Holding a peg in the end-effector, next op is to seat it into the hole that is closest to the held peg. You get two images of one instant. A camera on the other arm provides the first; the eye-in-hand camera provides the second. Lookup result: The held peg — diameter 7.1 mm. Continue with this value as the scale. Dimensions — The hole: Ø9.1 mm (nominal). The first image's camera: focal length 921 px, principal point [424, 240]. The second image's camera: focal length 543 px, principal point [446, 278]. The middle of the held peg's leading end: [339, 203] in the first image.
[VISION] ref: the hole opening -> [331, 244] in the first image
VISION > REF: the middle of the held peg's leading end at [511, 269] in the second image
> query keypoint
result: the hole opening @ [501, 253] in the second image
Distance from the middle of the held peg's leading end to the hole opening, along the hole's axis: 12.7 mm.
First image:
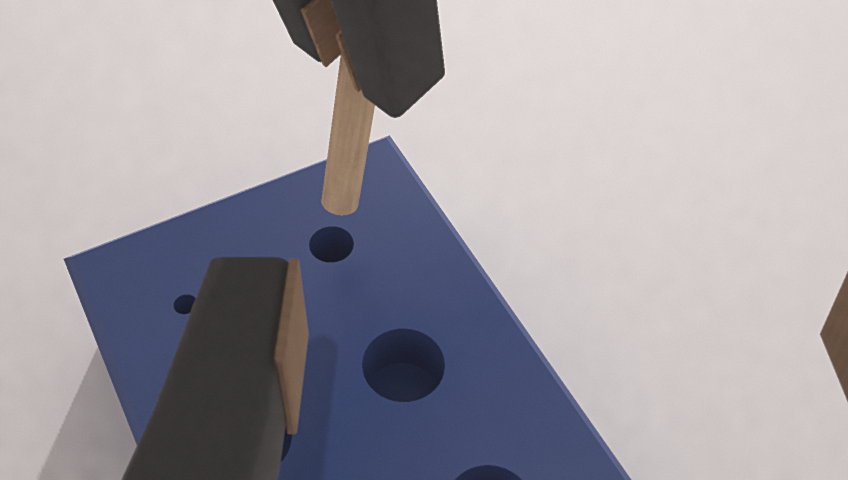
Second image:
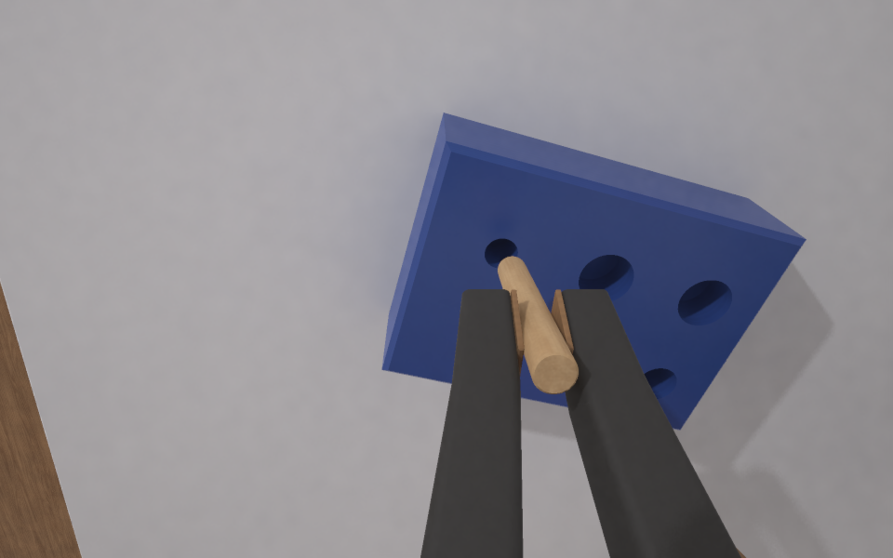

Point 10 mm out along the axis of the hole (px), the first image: [329, 214]
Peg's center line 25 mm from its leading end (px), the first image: [355, 99]
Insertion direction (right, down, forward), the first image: [-0.04, 0.59, 0.81]
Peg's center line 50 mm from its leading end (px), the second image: [547, 354]
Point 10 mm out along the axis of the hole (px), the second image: [505, 271]
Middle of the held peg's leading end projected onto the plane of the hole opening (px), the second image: [505, 247]
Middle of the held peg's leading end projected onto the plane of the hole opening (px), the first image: [341, 242]
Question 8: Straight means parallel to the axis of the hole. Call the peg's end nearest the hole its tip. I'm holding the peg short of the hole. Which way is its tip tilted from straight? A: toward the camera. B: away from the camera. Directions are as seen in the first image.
A
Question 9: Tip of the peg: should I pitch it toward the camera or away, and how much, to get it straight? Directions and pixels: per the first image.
Away, 9°
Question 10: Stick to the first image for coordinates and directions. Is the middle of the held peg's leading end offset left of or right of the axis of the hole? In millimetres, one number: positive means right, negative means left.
2
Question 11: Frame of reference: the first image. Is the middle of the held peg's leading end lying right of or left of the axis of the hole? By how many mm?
Right, 2 mm
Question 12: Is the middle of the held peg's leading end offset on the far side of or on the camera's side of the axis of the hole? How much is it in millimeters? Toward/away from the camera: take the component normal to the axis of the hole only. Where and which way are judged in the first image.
0 mm
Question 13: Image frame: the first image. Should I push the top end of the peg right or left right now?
Left
